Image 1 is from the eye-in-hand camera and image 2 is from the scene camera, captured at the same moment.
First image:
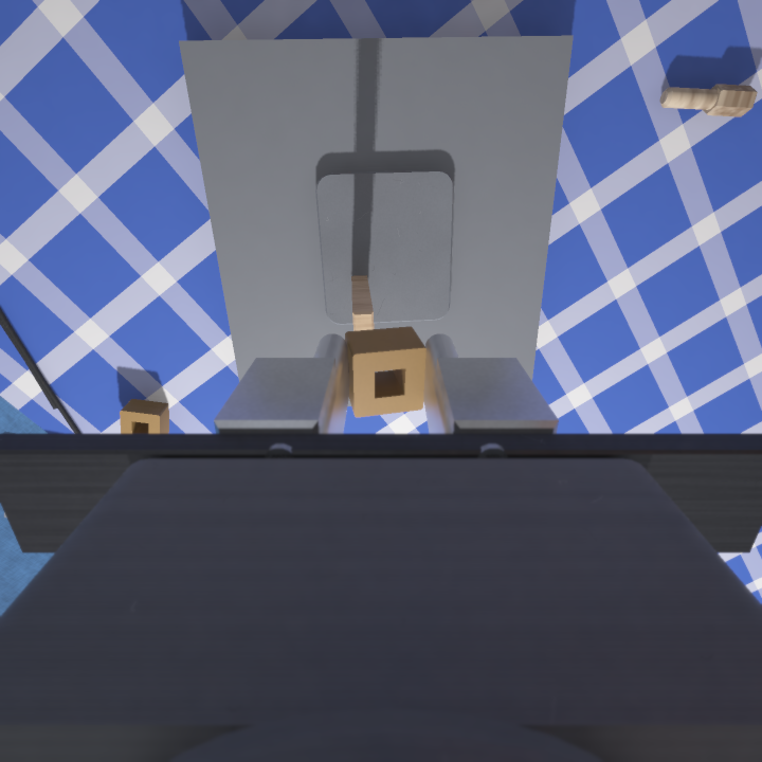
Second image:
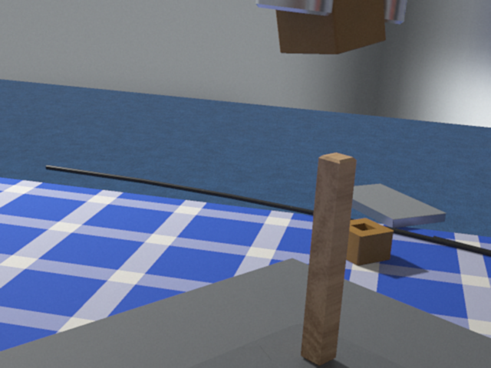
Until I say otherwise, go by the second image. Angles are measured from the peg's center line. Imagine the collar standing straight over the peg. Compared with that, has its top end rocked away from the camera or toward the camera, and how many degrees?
Toward the camera, 3 degrees.
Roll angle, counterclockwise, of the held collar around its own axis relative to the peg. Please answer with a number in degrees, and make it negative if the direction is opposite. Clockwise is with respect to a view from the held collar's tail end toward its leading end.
-2
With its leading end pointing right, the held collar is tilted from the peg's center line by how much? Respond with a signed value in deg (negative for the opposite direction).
11
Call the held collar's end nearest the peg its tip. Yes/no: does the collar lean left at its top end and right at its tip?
yes
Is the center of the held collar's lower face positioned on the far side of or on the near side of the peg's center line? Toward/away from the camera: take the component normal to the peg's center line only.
Near side
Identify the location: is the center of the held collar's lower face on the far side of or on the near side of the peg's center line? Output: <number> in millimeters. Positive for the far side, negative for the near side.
-1.5
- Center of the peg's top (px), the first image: [363, 322]
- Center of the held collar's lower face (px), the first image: [378, 359]
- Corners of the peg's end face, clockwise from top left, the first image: [354, 314], [371, 314], [372, 330], [355, 330]
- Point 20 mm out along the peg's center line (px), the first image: [365, 341]
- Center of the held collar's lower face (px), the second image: [332, 46]
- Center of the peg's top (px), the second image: [337, 156]
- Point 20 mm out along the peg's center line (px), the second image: [345, 82]
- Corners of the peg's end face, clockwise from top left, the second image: [322, 155], [336, 152], [353, 157], [339, 160]
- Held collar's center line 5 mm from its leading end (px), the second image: [331, 27]
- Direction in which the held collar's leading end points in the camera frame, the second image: [0.12, 0.95, 0.29]
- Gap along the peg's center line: 29.2 mm
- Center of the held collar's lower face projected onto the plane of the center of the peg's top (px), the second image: [322, 156]
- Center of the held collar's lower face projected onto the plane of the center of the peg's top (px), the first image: [374, 328]
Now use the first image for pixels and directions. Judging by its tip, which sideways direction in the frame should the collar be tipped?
Right
